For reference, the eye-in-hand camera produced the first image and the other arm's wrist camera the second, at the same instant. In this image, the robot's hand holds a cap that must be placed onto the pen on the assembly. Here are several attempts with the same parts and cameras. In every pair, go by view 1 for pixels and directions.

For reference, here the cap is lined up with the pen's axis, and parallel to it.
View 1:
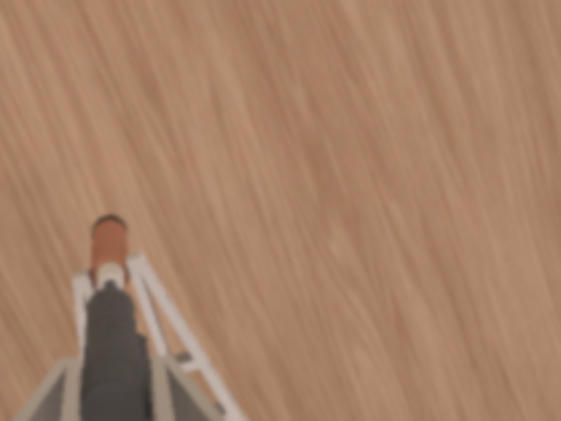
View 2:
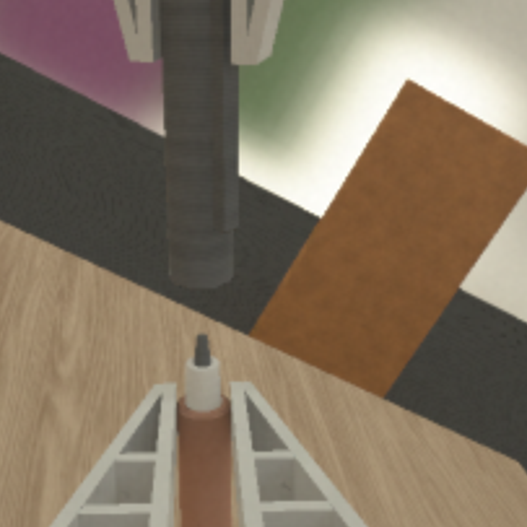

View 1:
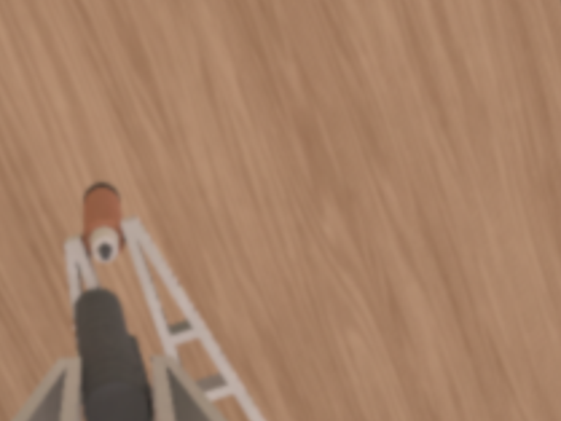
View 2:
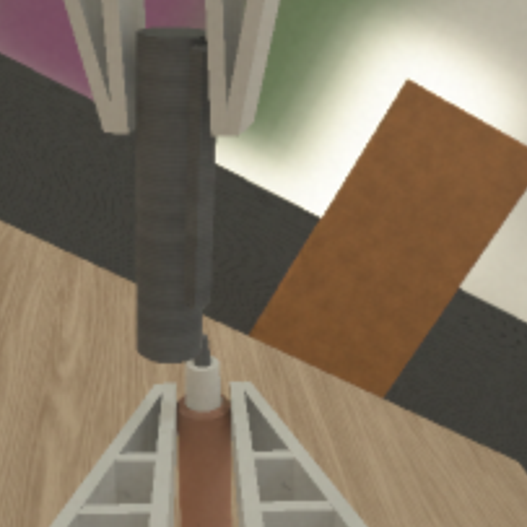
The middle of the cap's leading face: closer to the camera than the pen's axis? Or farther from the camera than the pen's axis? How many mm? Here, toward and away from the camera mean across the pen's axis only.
10.9 mm farther
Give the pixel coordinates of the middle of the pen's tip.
(105, 256)

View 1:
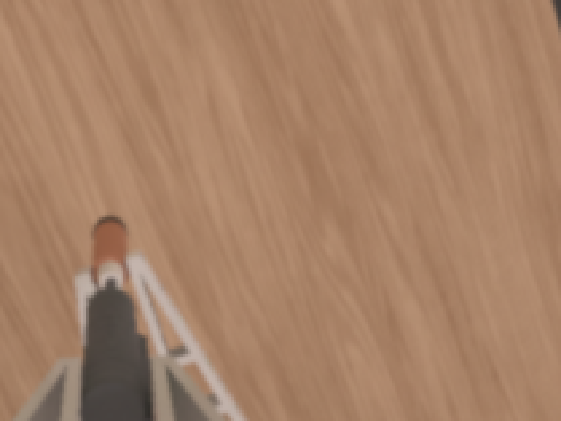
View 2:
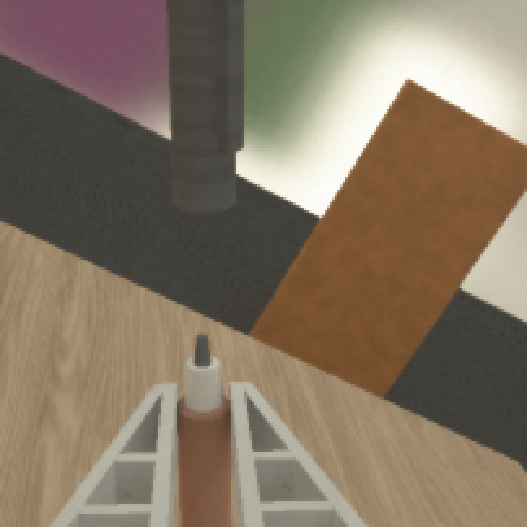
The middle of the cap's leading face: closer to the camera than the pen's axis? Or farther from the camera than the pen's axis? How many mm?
3.2 mm closer
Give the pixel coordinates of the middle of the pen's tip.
(111, 289)

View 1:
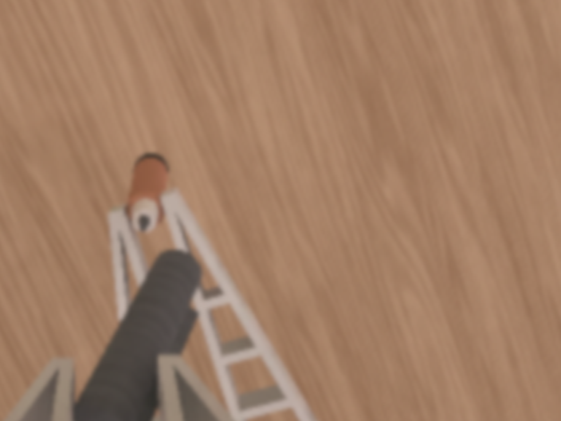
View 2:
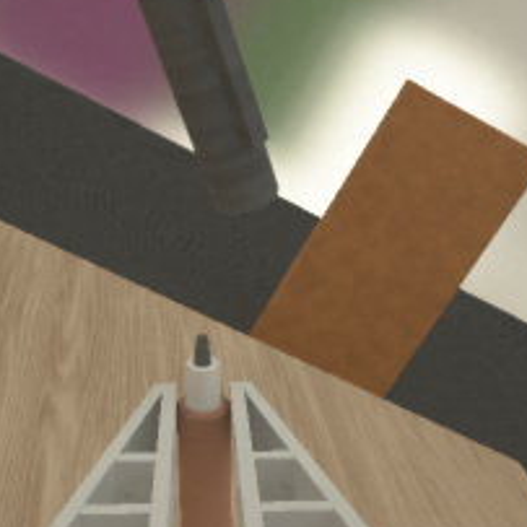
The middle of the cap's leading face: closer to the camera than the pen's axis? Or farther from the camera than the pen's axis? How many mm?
0.1 mm farther
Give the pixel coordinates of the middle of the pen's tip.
(143, 227)

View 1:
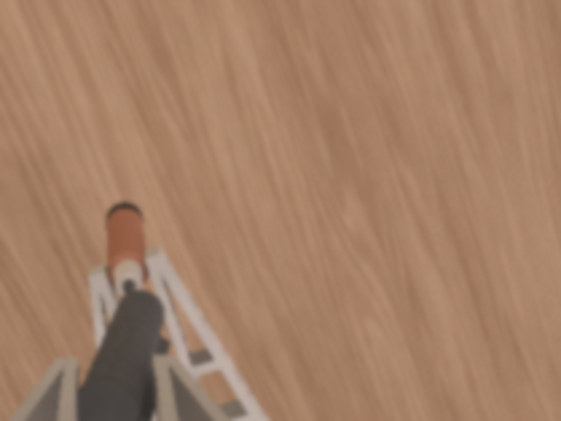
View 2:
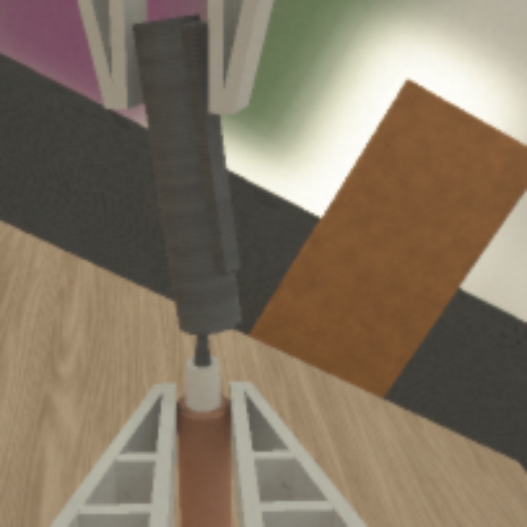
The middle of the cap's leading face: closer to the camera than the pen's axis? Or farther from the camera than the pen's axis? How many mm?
2.7 mm farther
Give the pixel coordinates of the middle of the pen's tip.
(129, 294)

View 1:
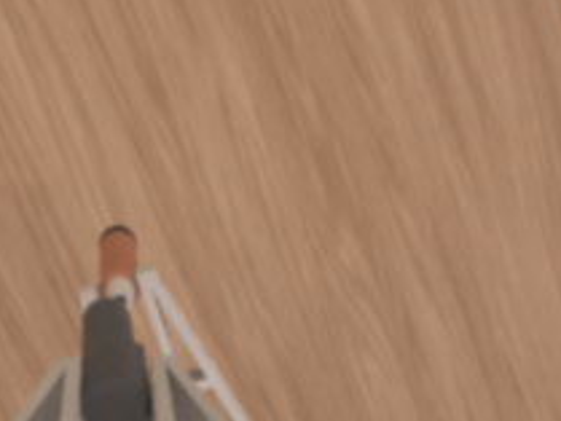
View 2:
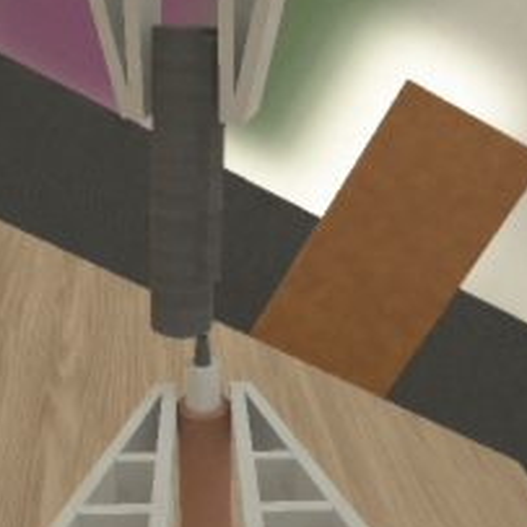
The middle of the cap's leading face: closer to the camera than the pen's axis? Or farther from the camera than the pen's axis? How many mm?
1.6 mm farther
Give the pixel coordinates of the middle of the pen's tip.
(120, 309)
